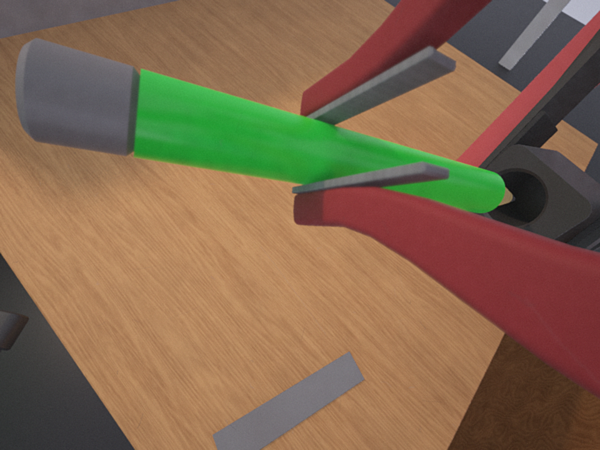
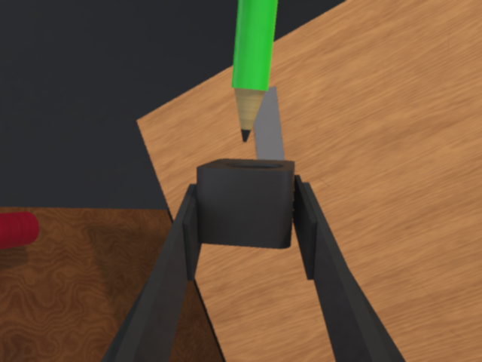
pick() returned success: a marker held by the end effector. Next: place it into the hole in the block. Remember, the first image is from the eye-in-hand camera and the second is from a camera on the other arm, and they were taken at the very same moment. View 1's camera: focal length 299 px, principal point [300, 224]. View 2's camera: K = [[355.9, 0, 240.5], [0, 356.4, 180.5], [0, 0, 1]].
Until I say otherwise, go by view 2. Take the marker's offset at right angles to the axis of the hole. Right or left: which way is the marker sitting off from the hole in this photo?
left
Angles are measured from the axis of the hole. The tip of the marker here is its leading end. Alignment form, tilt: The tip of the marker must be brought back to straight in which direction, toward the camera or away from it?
The tip must be brought back 5.4° toward the camera.
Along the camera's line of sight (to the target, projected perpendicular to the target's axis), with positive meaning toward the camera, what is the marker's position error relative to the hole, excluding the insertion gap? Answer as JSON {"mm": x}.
{"mm": 3}
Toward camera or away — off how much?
3 mm toward the camera.
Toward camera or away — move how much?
3 mm away from the camera.
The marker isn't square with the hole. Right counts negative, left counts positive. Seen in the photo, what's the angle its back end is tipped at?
-4.4°
